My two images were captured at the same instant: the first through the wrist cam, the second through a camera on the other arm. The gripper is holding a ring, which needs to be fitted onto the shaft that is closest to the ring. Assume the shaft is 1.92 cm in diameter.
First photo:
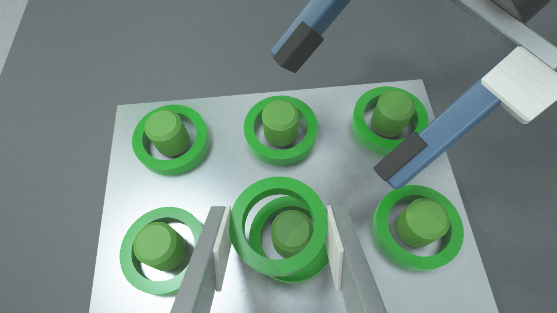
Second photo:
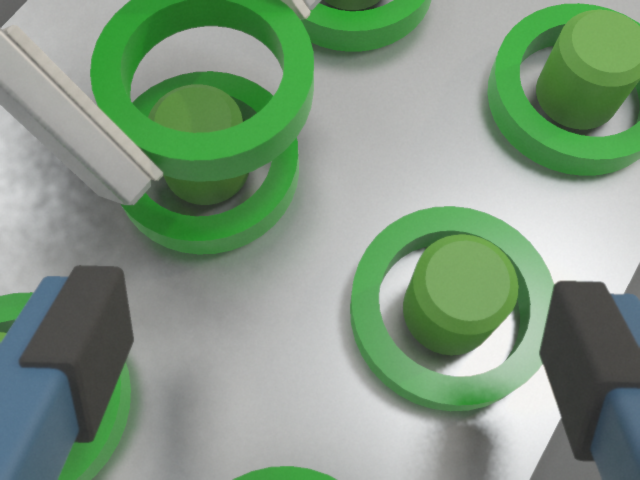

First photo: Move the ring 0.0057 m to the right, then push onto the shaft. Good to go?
Not yet. Tilt the ring's upper end 2.1 deg to the right, pivoting on its leading end. Then make that move, and slide it straight on.
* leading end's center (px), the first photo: (279, 227)
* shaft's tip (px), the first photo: (292, 229)
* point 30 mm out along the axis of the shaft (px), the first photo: (292, 208)
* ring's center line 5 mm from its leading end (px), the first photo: (278, 224)
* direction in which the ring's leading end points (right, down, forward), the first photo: [0.06, 0.43, 0.90]
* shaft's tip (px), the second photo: (192, 120)
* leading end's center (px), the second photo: (208, 88)
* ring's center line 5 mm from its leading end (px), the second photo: (204, 72)
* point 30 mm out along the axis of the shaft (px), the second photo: (161, 21)
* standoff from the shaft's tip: 0.0042 m
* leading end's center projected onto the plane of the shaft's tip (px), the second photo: (211, 100)
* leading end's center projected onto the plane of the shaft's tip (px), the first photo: (279, 229)
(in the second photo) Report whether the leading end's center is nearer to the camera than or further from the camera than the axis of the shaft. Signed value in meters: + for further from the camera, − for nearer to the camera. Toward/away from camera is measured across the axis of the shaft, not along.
+0.0034
